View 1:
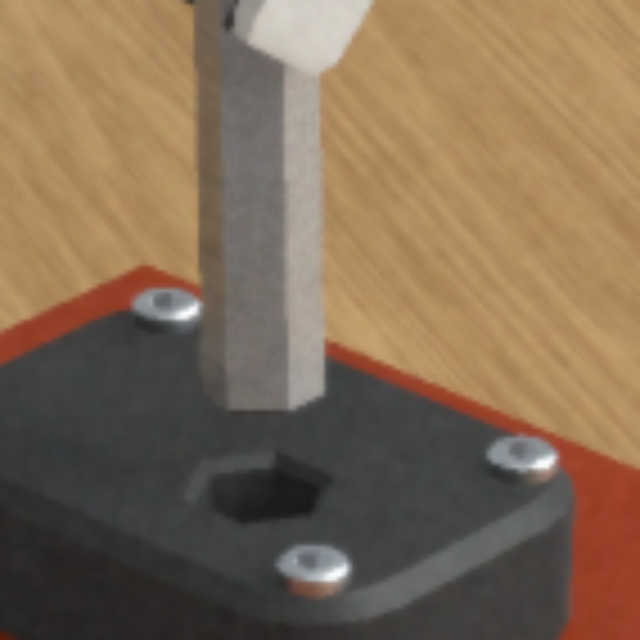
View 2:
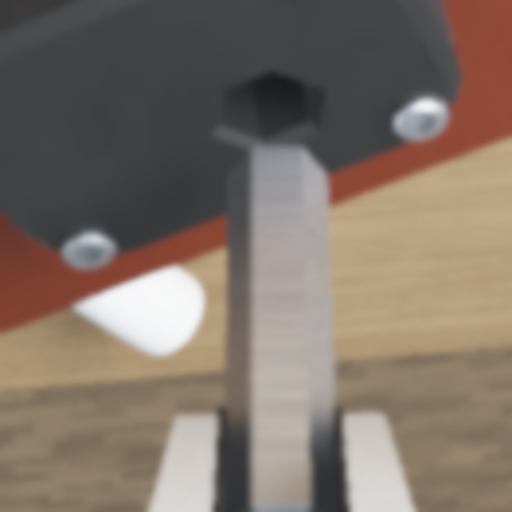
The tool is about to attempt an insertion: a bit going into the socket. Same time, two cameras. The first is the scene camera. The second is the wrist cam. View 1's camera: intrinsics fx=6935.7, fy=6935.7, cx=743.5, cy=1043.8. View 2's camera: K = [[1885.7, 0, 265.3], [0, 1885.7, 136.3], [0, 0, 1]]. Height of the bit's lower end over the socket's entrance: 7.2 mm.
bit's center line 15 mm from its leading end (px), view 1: (259, 203)
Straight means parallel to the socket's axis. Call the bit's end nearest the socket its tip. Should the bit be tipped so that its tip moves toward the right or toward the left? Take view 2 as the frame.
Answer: Its tip should move toward the left.
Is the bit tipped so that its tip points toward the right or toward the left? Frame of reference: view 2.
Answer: Its tip points toward the right.
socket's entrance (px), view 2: (268, 113)
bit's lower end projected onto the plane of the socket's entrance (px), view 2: (266, 111)
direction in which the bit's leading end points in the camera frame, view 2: [-0.01, -0.75, 0.66]
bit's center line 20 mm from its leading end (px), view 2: (279, 354)
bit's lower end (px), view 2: (277, 170)
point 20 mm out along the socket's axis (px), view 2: (299, 287)
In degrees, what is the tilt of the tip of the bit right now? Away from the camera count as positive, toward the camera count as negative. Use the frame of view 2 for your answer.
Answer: +2°
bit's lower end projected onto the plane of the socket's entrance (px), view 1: (262, 485)
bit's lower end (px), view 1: (263, 398)
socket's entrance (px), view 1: (259, 487)
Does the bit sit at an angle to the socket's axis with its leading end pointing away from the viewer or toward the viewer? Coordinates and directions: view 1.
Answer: toward
